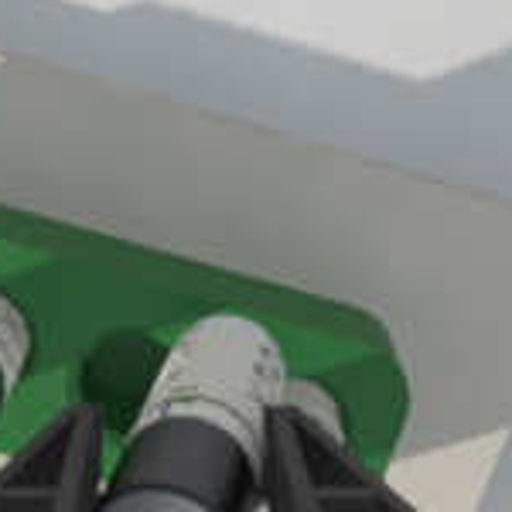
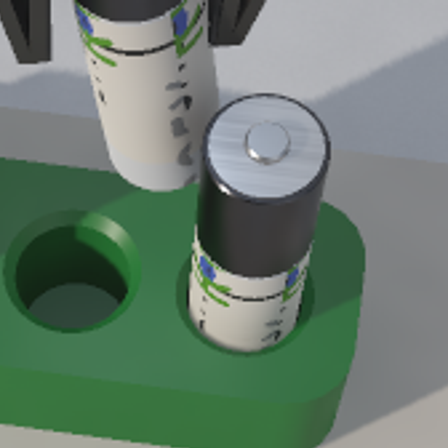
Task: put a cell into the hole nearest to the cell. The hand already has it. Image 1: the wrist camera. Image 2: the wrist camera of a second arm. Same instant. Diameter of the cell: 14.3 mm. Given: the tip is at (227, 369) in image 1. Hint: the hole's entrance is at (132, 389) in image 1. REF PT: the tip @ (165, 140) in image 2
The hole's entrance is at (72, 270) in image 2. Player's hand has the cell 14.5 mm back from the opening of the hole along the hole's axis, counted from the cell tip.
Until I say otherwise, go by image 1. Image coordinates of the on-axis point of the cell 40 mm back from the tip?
(175, 507)
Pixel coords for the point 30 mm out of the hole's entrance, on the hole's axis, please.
(115, 477)
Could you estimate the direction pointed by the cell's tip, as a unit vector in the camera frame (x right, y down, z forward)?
[0.17, -0.39, 0.91]
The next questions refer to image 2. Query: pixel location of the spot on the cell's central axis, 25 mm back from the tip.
(143, 15)
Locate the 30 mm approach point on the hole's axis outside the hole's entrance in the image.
(65, 136)
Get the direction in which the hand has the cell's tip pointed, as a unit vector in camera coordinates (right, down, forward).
[0.13, 0.26, 0.96]
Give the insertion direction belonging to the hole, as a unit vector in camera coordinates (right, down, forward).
[0.00, 0.29, 0.96]
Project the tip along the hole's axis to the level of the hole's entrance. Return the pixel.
(162, 204)
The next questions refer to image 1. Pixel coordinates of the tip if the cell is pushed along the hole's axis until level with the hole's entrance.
(227, 334)
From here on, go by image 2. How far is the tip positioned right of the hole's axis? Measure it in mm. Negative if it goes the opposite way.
11.9
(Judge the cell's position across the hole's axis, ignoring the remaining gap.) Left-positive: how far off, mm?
-11.9 mm
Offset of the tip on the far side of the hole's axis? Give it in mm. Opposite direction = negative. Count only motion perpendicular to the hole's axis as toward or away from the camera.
9.7
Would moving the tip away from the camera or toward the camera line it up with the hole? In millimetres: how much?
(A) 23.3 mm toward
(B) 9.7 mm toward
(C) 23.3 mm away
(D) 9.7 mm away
B
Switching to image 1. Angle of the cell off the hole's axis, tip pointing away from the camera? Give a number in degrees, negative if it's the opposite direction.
-1.4
